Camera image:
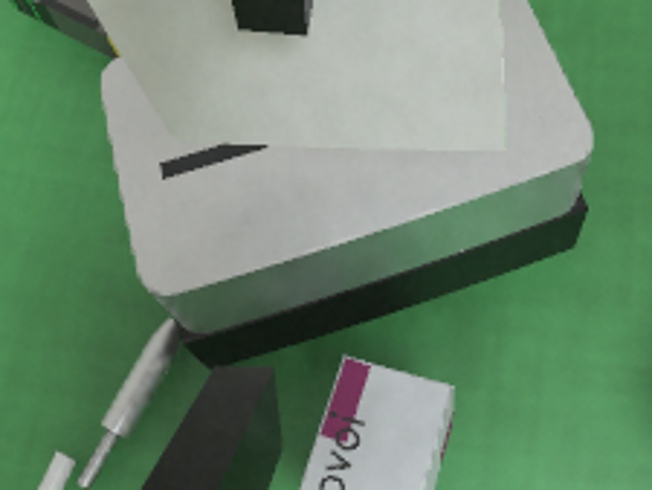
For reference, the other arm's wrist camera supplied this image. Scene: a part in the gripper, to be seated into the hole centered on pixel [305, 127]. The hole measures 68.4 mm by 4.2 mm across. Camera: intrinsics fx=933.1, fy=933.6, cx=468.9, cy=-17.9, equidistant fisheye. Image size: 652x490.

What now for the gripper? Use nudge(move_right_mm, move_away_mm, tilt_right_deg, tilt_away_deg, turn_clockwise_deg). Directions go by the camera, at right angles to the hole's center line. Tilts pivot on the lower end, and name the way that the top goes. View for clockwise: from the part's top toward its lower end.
nudge(-5.5, 15.6, 4, -3, -23)
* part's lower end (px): (335, 141)
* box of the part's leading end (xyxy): [175, 128, 506, 151]
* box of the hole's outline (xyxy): [159, 74, 451, 179]
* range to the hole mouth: 21.1 cm
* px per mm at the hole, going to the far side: 3.9
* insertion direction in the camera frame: [-0.02, 0.59, 0.81]
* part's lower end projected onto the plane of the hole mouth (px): (345, 182)
